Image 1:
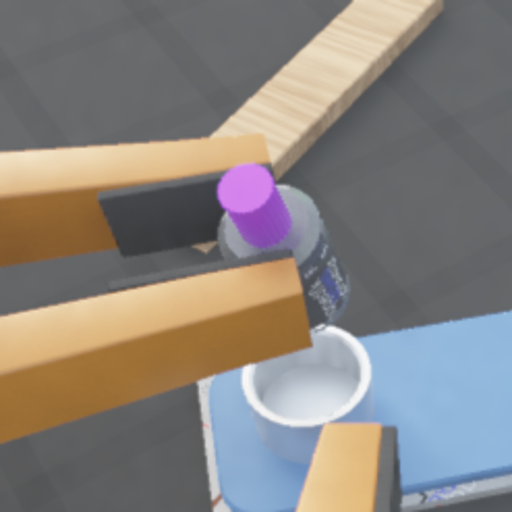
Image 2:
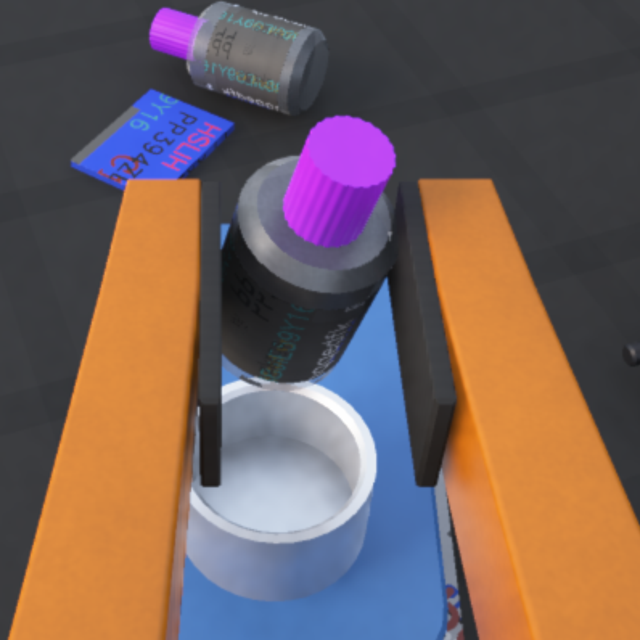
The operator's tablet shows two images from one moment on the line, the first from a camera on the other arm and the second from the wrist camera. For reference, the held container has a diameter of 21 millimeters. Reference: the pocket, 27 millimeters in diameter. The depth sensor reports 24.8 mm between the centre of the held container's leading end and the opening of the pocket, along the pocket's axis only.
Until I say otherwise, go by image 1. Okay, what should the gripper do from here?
Tilt the held container's tail end 10 degrees to the right and 11 degrees further from the camera, pivoting on its bottom. Shift the held container 3.6 mm to the left. Then guide it straight in.
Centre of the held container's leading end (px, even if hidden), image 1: [306, 298]
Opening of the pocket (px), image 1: [306, 373]
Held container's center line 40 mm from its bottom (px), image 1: [248, 192]
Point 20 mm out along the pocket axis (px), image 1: [295, 319]
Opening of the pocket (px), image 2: [275, 454]
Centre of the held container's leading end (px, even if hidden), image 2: [270, 332]
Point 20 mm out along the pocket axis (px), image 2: [280, 373]
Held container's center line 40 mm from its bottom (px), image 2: [348, 158]
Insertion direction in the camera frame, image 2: [0.00, 0.70, 0.72]
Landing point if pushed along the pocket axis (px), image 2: [265, 435]
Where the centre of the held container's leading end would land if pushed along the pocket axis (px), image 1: [320, 365]
